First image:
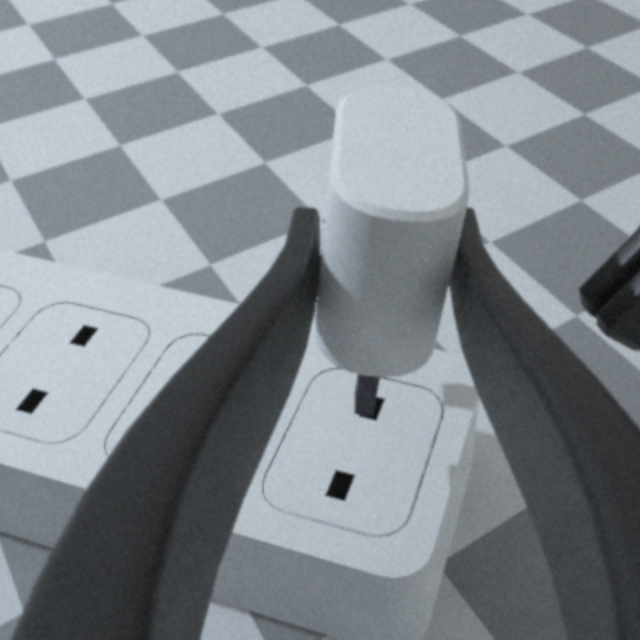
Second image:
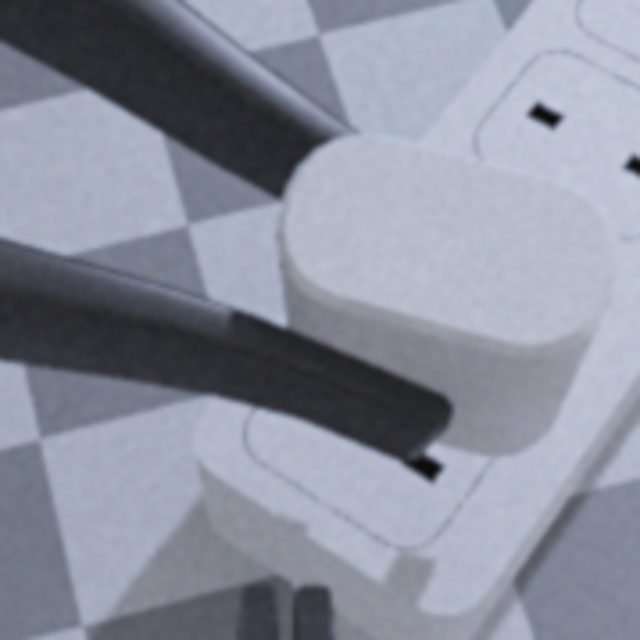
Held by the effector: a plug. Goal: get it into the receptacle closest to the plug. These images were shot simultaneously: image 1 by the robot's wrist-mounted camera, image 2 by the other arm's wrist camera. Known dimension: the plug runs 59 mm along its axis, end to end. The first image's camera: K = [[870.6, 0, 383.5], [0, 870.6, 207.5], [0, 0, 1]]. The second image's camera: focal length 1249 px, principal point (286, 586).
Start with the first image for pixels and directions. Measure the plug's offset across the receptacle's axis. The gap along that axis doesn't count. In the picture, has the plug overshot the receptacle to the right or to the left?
It has overshot to the right.

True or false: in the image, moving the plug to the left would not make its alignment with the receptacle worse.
True

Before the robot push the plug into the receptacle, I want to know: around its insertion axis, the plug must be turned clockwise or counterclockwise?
Clockwise

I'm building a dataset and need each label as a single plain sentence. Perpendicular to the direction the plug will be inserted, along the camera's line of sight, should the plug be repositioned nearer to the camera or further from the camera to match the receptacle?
It should be repositioned nearer to the camera.

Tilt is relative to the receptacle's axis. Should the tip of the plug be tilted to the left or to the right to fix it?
The tip should be tilted to the right.
